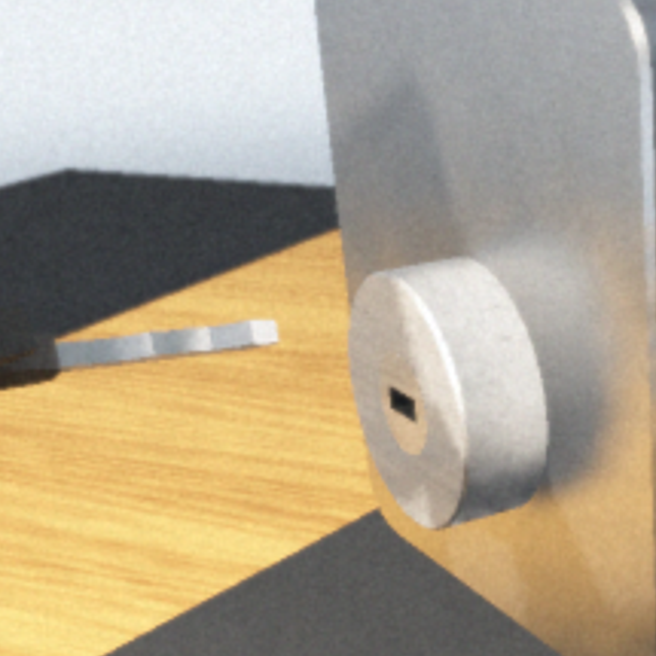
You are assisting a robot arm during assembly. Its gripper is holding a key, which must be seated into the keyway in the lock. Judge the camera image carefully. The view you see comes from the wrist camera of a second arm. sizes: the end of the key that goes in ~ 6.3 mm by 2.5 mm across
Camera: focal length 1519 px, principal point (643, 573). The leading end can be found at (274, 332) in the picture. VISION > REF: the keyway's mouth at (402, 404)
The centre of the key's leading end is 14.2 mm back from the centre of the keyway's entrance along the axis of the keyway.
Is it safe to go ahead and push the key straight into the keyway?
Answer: Not yet. Swing the key's rear end 5 degrees toward the bottom of the picture and 6 degrees to the near side, pivoting on its leading end. Twist it 22 degrees clockwise, as seen from its rear end. Move the key 10.9 mm toward the bottom of the picture and 3.7 mm to the far side. Then guide it straight in.
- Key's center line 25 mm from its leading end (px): (33, 360)
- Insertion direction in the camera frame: [0.83, -0.27, 0.49]
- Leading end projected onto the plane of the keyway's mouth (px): (393, 308)
